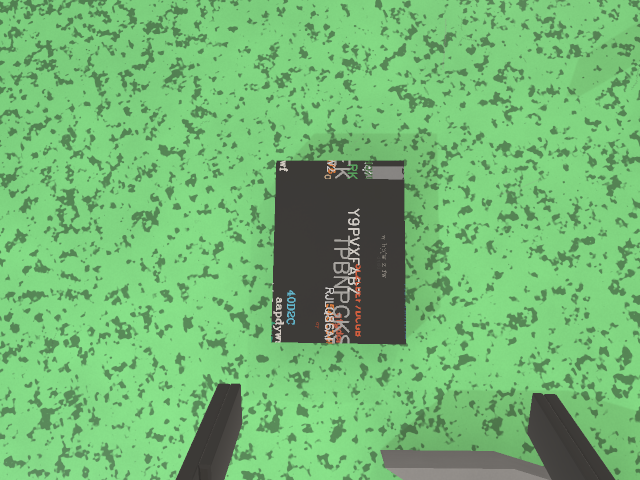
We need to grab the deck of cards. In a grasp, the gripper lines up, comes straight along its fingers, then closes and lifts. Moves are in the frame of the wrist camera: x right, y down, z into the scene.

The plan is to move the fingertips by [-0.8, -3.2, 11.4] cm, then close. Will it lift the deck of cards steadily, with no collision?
Yes.

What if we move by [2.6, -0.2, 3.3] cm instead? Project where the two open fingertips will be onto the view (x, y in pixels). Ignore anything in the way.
[343, 361] and [570, 368]

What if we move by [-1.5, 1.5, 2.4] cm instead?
[202, 427] and [440, 436]

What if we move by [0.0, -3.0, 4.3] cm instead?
[262, 268] and [473, 273]
